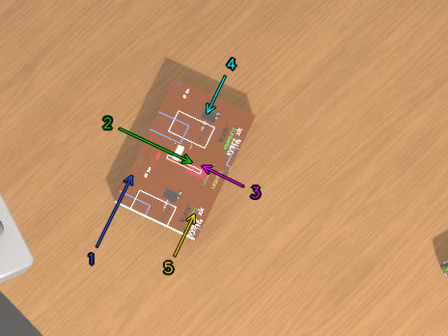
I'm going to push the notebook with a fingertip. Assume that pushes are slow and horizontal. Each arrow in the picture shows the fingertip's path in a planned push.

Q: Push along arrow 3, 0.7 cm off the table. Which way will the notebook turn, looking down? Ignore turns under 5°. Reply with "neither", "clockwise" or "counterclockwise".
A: neither
